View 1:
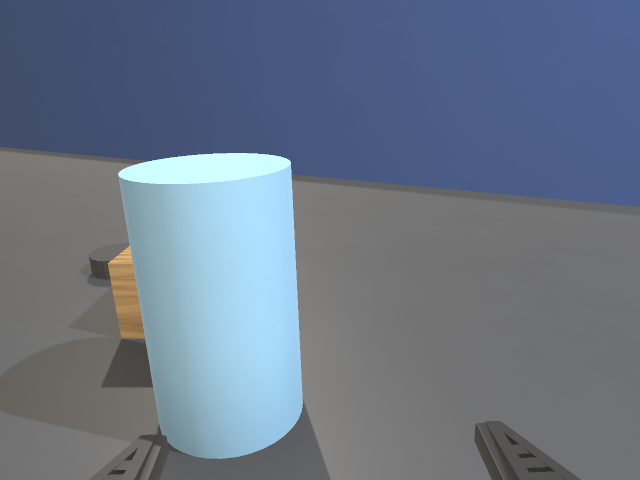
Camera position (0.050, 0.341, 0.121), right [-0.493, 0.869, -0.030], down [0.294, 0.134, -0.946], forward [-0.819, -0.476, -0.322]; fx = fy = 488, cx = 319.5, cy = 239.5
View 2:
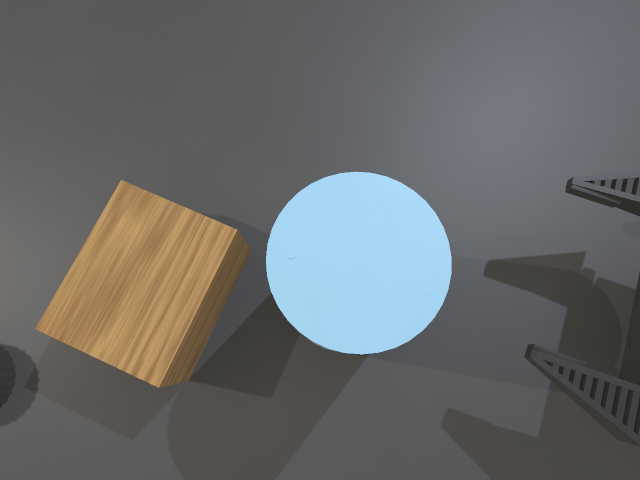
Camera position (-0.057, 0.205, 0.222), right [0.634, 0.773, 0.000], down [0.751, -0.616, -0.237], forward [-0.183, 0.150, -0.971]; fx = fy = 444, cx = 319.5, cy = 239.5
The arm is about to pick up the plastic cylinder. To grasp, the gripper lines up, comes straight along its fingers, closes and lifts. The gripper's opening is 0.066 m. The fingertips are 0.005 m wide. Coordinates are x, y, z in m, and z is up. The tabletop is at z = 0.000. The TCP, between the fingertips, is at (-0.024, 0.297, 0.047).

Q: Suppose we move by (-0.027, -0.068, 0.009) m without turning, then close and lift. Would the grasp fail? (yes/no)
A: yes
